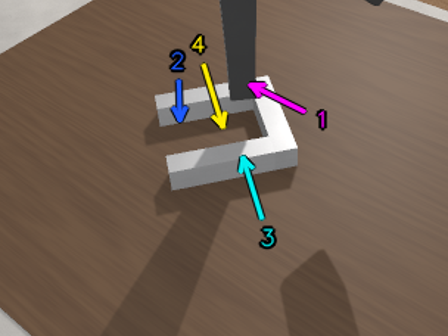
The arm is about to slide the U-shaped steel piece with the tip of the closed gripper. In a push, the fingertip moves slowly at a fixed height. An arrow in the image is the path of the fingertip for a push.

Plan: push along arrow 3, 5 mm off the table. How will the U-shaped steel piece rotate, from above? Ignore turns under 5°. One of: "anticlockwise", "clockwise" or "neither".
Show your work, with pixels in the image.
The push goes from [261, 218] to [243, 158].
In the image, it goes mostly up.
The center of mass is at [234, 127].
The push's line passes through the center of mass.
Pushing up, through the center of mass, slides it with almost no turn.
Answer: neither
